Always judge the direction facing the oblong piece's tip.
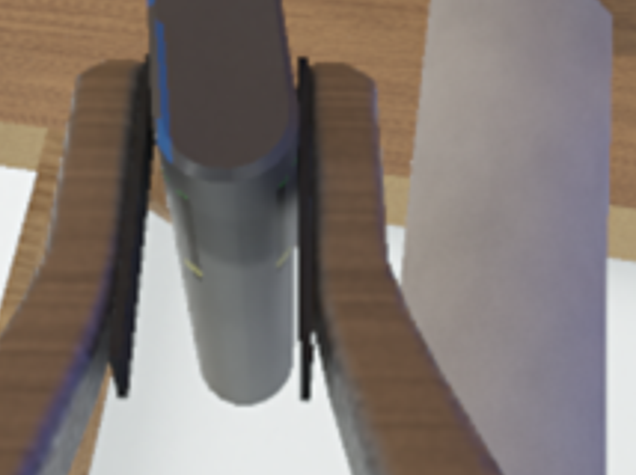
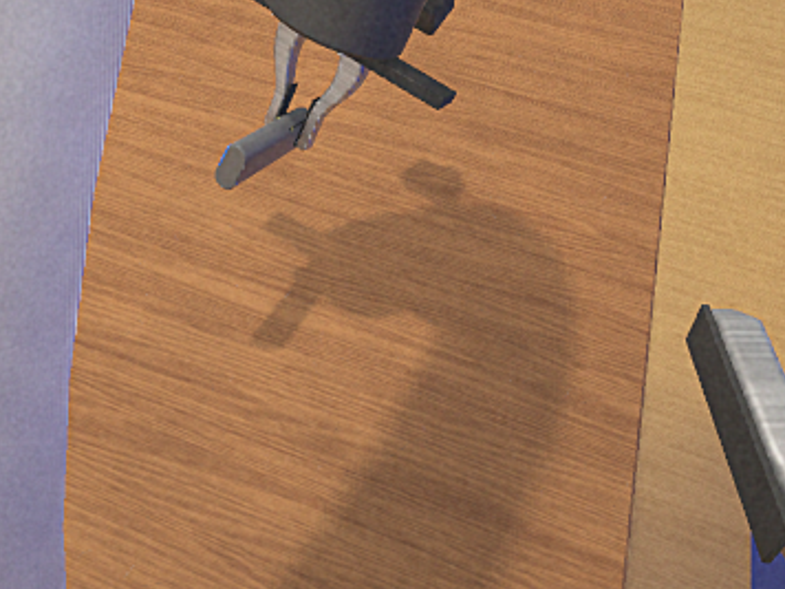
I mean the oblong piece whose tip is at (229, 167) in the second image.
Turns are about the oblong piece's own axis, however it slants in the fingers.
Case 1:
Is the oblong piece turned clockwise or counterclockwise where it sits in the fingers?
Clockwise
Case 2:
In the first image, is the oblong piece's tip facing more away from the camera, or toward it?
Away
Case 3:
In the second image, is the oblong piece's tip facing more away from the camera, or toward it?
Toward
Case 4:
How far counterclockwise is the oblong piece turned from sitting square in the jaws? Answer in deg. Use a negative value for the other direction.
-8
